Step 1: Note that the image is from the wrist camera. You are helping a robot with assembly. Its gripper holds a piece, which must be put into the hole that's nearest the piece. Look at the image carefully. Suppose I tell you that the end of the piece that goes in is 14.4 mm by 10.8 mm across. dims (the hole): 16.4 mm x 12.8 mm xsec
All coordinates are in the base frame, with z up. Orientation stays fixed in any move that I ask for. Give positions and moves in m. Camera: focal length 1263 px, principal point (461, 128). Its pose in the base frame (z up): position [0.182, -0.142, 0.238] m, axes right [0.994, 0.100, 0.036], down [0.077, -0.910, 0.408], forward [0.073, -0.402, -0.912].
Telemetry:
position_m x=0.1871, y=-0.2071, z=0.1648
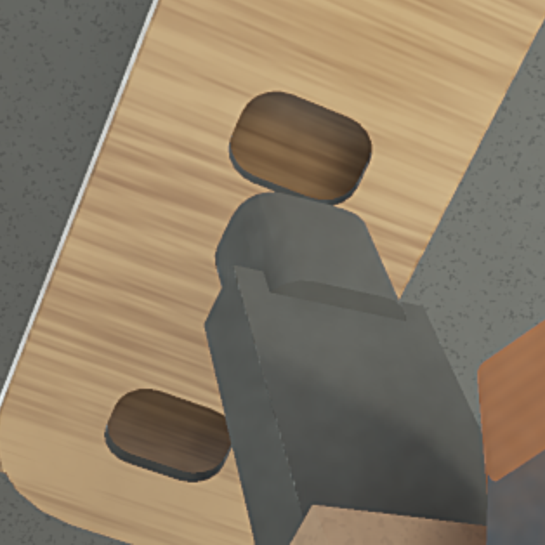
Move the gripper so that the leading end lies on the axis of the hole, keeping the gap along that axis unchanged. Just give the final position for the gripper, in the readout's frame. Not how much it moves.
x=0.1859, y=-0.2107, z=0.1648
